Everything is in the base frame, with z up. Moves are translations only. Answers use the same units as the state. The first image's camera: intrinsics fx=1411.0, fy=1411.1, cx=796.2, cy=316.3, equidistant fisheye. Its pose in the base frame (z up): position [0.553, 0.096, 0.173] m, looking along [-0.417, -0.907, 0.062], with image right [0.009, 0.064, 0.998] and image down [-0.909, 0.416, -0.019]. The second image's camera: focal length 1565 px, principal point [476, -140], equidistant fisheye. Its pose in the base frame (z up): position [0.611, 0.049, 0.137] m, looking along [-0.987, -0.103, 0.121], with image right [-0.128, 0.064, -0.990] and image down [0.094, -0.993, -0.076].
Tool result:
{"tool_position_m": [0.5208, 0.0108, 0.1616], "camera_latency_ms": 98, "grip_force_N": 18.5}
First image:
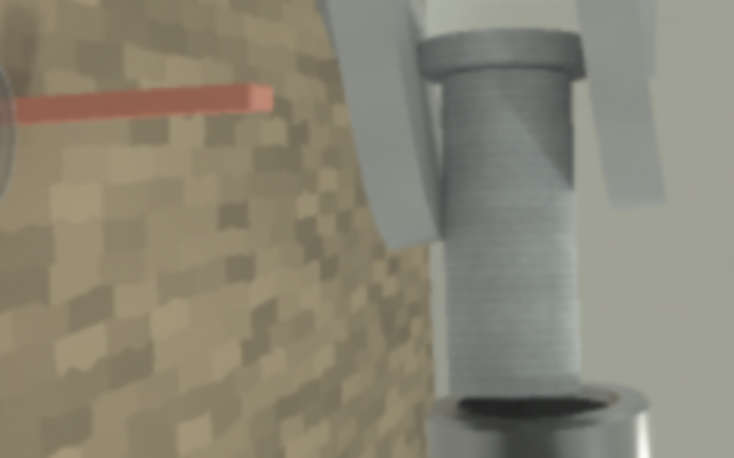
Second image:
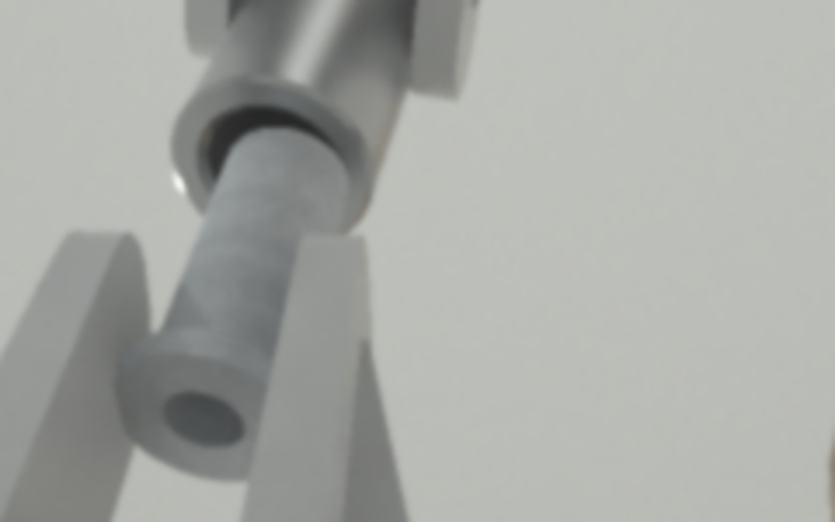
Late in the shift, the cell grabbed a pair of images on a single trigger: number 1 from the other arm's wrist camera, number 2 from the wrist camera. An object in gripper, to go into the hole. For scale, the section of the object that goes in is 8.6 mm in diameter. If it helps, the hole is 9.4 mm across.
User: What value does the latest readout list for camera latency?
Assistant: 98 ms
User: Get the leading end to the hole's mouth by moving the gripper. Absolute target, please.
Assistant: [0.5202, 0.0109, 0.1630]
